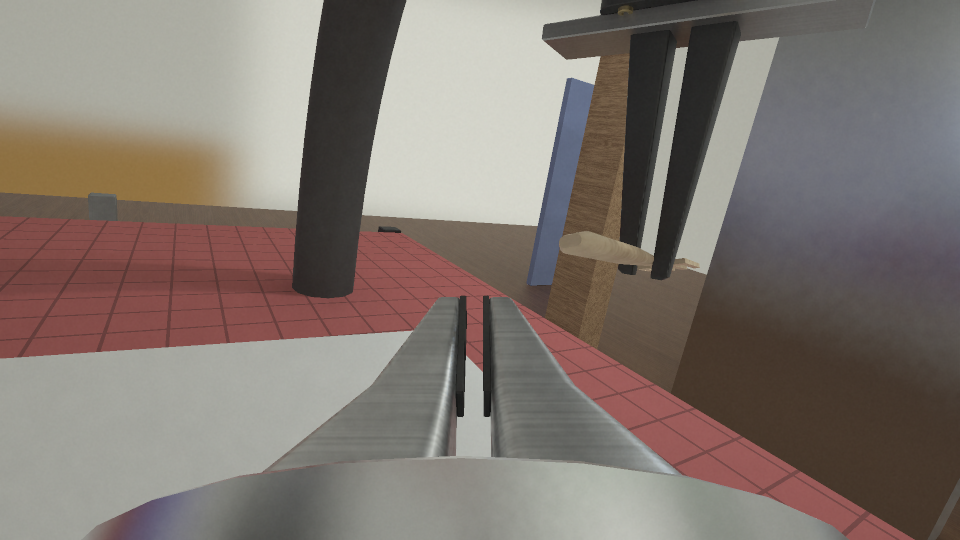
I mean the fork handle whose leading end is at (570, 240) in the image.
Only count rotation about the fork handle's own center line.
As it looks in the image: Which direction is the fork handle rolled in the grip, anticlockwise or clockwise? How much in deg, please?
Anticlockwise, 18 deg
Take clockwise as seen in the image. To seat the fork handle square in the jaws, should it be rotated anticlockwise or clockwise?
Clockwise
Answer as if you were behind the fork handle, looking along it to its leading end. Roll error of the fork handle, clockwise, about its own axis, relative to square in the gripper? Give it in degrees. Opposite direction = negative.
18
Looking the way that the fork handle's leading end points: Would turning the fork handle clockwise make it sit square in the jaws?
No
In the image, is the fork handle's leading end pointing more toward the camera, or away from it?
Toward
